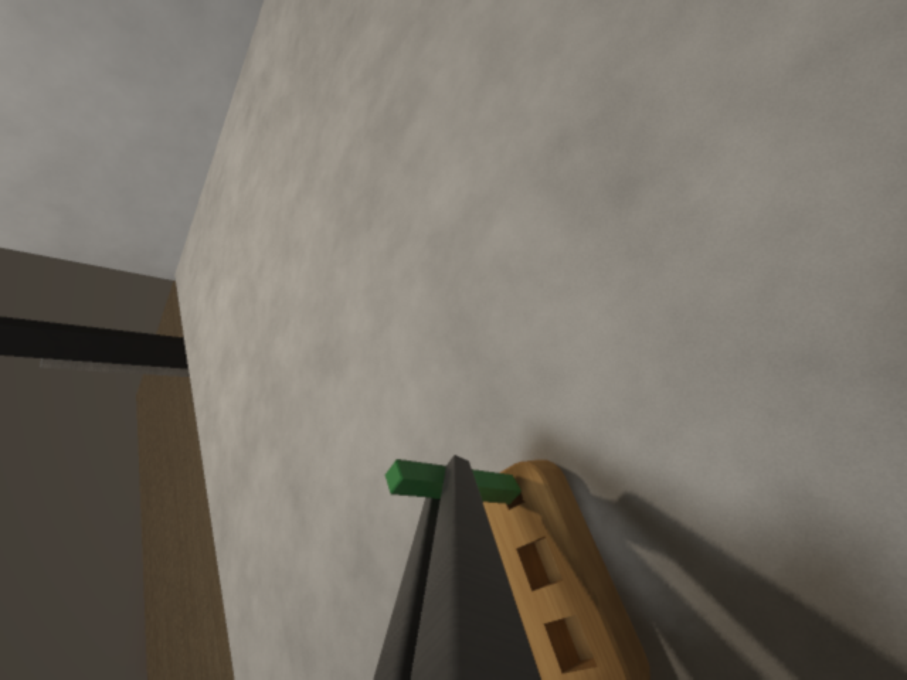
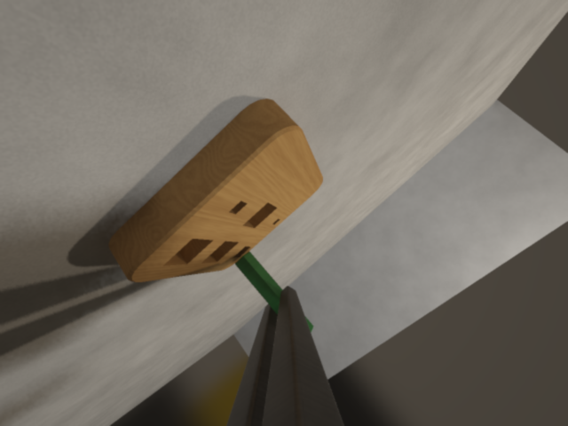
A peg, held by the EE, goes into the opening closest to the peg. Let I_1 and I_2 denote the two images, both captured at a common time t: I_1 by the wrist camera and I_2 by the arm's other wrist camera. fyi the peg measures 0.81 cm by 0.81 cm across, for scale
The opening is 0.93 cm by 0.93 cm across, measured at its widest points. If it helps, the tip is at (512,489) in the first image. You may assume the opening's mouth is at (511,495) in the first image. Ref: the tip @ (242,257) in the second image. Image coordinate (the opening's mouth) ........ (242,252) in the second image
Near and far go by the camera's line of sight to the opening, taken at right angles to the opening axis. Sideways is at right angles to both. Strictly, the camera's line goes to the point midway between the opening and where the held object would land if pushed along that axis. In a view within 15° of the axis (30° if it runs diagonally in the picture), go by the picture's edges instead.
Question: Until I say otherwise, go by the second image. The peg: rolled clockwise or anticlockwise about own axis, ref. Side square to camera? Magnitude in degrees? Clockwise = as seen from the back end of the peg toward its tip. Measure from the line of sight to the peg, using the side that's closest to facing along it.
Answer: Hard to tell from this view: probably between 23 degrees anticlockwise and 56 degrees anticlockwise. A closer look or another angle would help.

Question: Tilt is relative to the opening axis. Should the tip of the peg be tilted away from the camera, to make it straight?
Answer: Yes

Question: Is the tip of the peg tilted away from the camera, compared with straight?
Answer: No

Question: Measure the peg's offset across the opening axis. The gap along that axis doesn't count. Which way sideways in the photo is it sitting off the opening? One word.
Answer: left

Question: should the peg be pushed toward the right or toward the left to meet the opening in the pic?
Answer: toward the right

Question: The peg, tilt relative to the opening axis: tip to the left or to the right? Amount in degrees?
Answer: Left, 3 degrees

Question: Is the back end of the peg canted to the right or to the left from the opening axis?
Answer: Right

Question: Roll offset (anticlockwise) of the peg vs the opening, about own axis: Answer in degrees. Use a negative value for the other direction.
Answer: +17

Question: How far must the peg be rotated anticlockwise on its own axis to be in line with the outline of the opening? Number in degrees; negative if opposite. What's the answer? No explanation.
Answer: -17

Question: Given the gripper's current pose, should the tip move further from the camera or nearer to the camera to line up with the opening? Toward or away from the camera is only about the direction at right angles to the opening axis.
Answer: Nearer

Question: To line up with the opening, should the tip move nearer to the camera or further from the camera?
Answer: Nearer
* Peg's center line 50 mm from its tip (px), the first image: (411,478)
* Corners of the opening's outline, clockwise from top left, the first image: (500,488), (515,479), (524,502), (508,510)
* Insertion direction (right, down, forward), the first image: [0.72, 0.13, 0.69]
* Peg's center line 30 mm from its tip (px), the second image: (275,296)
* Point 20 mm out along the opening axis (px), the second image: (263,279)
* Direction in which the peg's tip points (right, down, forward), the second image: [-0.66, -0.75, 0.08]
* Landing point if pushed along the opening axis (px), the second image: (240,254)
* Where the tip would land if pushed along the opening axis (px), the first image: (514,488)

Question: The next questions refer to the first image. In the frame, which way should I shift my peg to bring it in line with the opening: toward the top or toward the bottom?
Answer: bottom
